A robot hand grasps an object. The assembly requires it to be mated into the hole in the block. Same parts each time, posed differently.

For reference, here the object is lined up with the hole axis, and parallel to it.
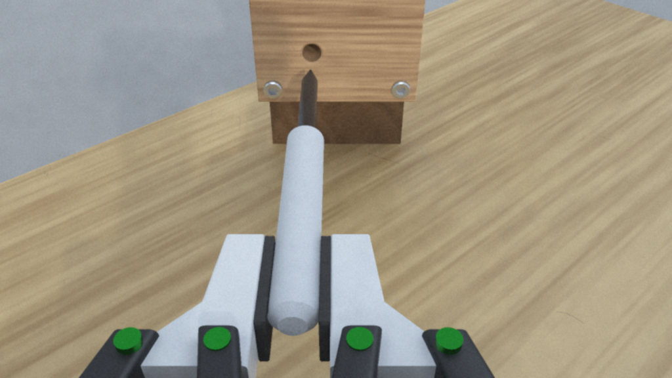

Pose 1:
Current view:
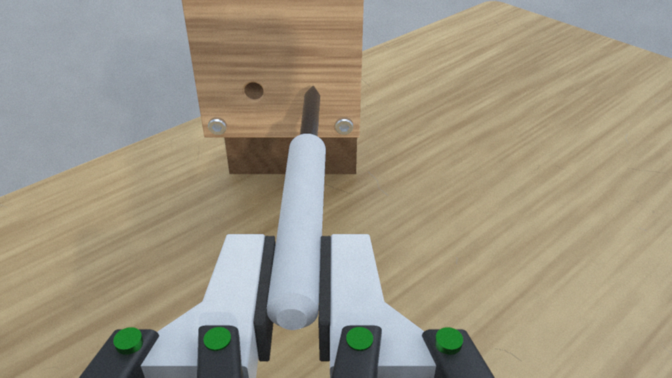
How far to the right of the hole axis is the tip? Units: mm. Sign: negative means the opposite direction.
18.8
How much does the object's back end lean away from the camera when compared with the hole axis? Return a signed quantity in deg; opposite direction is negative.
-3
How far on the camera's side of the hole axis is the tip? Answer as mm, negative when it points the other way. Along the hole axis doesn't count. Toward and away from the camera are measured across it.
8.5
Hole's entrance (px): [253, 91]
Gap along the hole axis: 5.6 mm

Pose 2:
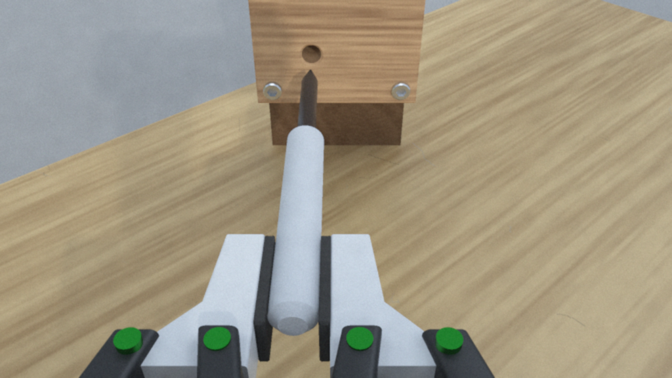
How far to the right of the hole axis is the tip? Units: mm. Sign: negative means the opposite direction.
0.1
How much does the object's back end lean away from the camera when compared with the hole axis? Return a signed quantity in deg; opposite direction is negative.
0
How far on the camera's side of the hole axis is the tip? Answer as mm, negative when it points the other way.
0.1
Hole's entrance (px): [311, 55]
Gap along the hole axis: 10.7 mm

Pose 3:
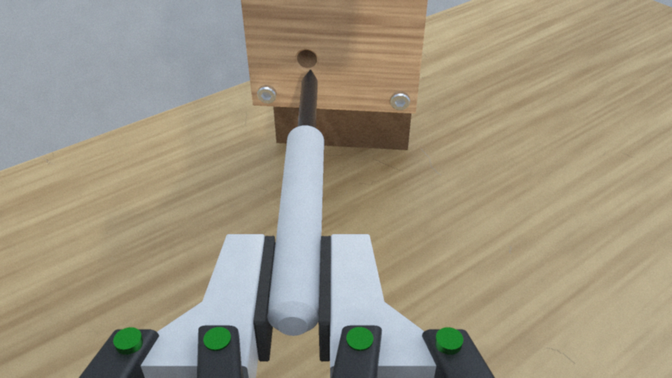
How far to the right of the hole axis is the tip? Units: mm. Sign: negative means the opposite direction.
1.9
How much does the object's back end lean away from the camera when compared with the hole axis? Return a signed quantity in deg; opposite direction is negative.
-4
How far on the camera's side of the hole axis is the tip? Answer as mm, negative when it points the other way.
-1.8
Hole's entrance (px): [306, 60]
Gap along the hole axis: 2.4 mm

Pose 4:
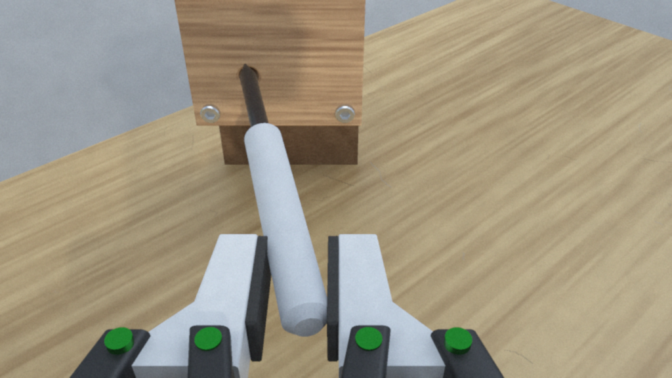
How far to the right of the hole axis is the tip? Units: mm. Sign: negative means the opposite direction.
-1.9
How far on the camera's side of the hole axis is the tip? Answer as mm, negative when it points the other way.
4.0
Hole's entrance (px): [248, 76]
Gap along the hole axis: 0.2 mm

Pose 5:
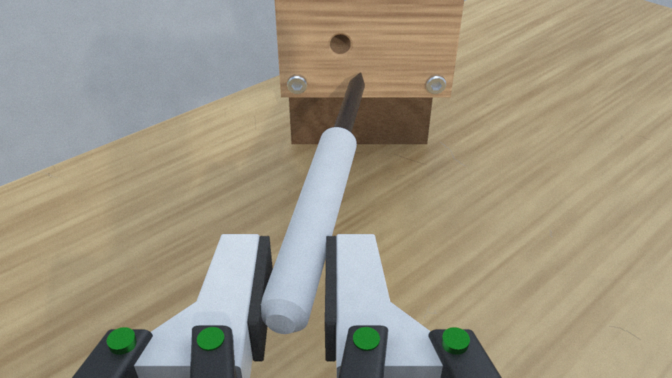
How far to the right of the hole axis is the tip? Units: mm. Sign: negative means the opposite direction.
5.8
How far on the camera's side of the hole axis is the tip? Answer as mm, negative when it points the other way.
-9.7
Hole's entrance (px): [340, 45]
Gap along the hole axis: 0.2 mm

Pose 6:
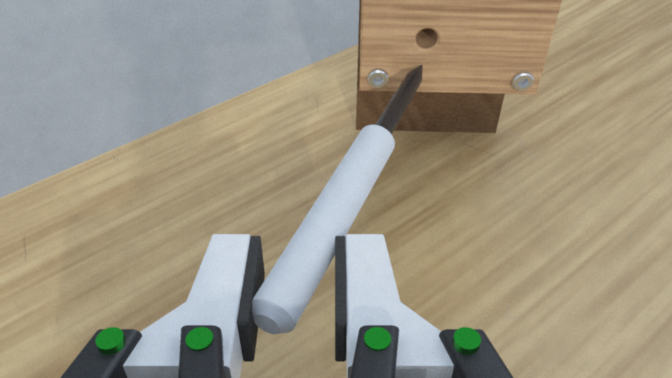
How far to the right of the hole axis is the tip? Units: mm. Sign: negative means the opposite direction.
-2.6
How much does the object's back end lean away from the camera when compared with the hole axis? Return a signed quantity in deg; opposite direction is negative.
-5
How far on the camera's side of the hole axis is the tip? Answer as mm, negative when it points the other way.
-8.2
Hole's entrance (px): [426, 39]
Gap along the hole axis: 0.3 mm

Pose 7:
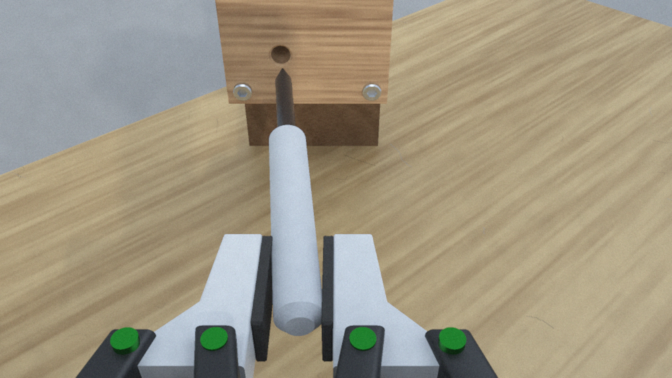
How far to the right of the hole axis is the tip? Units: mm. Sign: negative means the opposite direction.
1.3
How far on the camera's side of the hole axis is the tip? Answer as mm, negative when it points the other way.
0.7
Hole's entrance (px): [280, 55]
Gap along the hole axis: 10.0 mm
